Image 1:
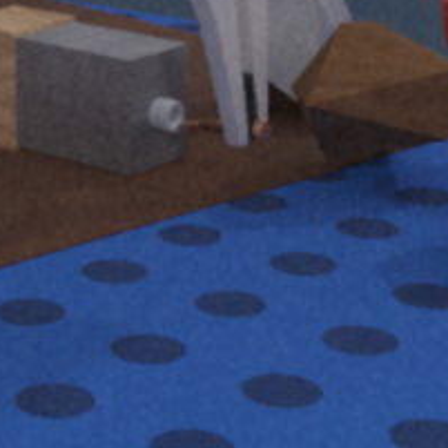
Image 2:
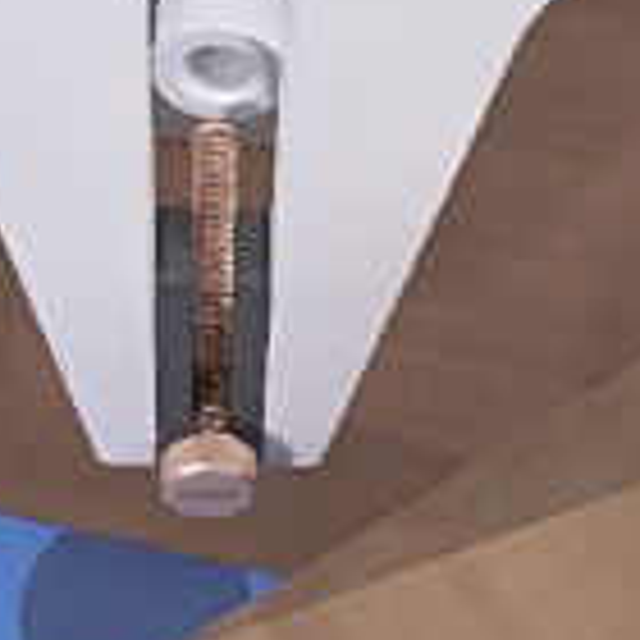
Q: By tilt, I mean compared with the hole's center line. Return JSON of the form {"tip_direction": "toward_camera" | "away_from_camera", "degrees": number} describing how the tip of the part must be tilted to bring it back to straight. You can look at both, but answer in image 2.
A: {"tip_direction": "toward_camera", "degrees": 8}
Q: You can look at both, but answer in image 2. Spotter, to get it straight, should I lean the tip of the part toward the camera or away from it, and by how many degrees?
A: Toward the camera, 8°
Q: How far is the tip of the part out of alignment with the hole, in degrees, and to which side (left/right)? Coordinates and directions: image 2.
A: 4 degrees, left
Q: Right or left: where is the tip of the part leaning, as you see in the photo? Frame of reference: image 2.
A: left
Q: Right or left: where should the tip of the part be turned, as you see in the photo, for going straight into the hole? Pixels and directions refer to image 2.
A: right
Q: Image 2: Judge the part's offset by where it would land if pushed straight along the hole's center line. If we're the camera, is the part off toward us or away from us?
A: away from us
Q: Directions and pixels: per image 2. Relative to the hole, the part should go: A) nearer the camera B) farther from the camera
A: A
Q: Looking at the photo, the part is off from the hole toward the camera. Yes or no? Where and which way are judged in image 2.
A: No
